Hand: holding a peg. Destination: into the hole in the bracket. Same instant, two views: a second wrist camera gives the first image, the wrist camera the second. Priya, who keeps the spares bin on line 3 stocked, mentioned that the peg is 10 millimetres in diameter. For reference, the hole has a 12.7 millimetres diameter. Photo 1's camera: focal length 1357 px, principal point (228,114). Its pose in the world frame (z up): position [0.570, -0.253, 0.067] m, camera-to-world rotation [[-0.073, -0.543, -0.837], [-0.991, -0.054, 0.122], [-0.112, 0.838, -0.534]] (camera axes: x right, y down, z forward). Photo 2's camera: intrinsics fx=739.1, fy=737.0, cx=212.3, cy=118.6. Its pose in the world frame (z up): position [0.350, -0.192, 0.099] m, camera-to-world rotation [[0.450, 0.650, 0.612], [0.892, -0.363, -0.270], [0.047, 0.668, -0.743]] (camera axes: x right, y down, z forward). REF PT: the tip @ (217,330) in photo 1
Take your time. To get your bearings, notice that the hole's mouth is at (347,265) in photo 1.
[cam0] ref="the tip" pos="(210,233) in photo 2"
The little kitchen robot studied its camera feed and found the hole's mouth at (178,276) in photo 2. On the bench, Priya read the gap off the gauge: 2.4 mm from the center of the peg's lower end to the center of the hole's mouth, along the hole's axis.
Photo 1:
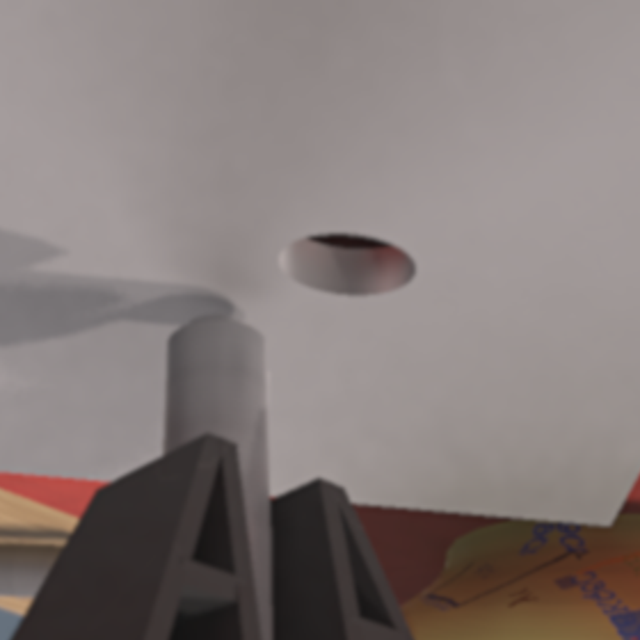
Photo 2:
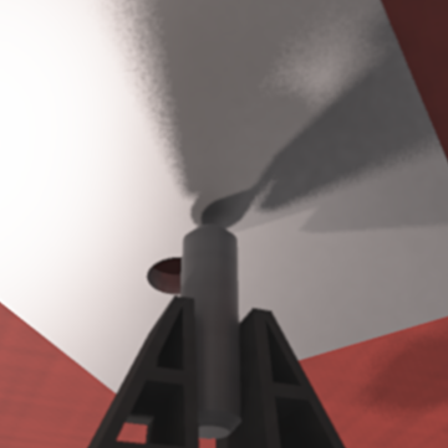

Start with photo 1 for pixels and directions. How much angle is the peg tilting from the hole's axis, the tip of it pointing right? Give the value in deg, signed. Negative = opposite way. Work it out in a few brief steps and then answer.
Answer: Tip at (217,330)
10 mm back along its center line: (216,422)
If it were straight, that would be at (205,426)
The difference has a component of 10.9 px right
At about 10.48 px/mm, that's 10.9 / 10.48 = 1.0 mm
Its rear end leans asin(1.0 / 10) = 6° that way, so its tip points left
=> -6
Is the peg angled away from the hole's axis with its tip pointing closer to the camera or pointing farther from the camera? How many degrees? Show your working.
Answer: If it were straight, the peg would be seen about 67° from end-on
It's seen about 60° from end-on
Its rear end leans 67 - 60 = 7° closer to the camera, so its tip points farther from the camera
=> 7 degrees farther
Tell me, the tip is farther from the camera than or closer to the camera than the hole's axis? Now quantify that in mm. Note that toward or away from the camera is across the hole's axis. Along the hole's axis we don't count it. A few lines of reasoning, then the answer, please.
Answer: Photo 1: tip at (217,330), hole at (347,265)
Photo 2: tip at (210,233), hole at (178,276)
Let g be the gap along the axis, d the offset away from photo 1's camera, and s the offset to the right in photo 1
s ≈ -11.8 mm
In photo 1 it looks 7.4 mm out along the axis: 0.9 g + 0.44 d + 0.02 s = 7.4
In photo 2 it looks -7.6 mm out along the axis: 0.81 g - 0.54 d + 0.23 s = -7.6
Solving: g = 2.3 mm, d = 12.6 mm
=> 12.6 mm farther
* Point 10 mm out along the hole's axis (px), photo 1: (339,367)
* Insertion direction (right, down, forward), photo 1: [0.11, -0.84, 0.53]
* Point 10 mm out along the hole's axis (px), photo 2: (179,320)
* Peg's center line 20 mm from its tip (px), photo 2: (209,338)
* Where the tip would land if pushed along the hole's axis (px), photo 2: (209,223)
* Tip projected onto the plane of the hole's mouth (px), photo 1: (219,308)
